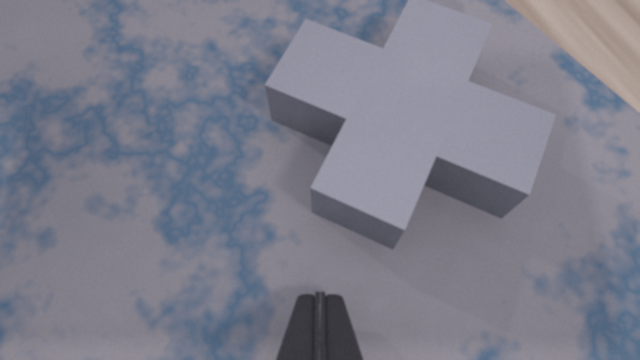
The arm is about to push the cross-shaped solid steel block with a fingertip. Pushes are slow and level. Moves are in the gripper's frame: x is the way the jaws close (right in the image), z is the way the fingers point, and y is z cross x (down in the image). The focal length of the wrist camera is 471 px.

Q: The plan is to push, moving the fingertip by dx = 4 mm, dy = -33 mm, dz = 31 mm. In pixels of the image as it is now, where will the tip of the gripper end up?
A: (335, 150)

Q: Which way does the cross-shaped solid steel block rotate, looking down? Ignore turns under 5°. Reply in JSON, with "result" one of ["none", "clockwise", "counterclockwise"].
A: {"result": "clockwise"}
